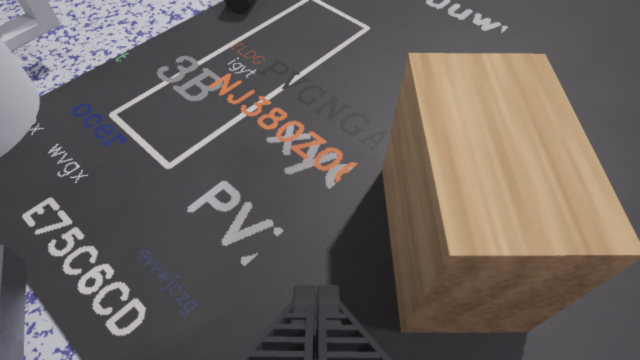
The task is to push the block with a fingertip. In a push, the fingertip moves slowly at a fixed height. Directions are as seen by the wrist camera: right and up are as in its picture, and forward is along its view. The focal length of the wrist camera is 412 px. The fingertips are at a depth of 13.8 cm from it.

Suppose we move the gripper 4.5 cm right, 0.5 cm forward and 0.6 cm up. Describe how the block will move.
It slides, and turns counterclockwise by about 25° (seen from above).

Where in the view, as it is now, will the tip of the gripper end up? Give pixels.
(445, 273)

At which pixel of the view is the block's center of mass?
(470, 198)

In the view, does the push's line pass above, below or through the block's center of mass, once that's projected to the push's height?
Below it

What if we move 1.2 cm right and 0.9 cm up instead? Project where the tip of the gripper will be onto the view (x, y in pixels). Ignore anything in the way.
(352, 270)

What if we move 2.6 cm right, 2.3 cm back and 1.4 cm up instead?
(408, 269)

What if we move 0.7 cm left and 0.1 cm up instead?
(295, 294)
